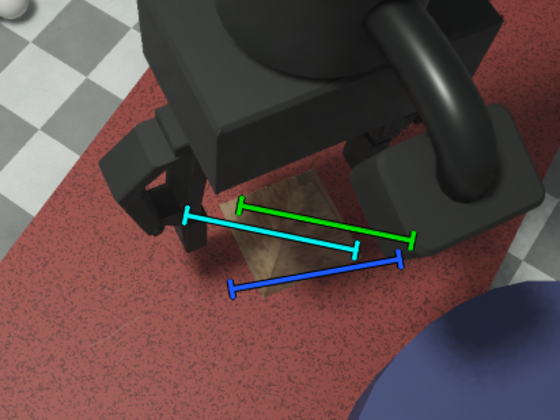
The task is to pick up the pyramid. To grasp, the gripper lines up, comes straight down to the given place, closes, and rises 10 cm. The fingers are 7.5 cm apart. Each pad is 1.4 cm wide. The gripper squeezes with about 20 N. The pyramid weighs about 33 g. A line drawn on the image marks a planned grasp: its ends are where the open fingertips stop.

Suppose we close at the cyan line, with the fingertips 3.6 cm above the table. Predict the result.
It slips out of the fingers as they lift.
